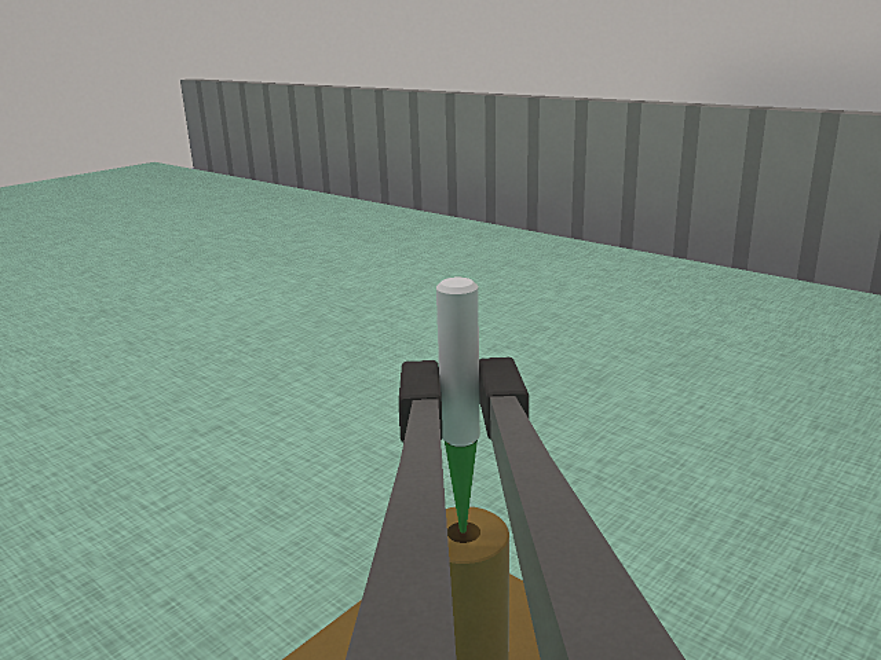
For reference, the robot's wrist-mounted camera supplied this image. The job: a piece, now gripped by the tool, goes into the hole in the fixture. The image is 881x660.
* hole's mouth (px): (463, 532)
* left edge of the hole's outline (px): (446, 532)
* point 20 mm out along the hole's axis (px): (461, 456)
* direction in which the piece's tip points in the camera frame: [0.03, 0.93, 0.37]
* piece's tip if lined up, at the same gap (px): (463, 526)
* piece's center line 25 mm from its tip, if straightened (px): (460, 433)
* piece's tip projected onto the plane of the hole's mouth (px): (463, 536)
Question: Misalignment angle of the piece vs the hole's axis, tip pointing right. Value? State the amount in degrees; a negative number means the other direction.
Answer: 0
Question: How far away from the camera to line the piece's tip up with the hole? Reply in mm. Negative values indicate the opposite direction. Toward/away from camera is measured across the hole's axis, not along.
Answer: 1.6
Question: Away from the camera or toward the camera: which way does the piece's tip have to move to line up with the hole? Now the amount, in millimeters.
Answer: 1.6 mm away
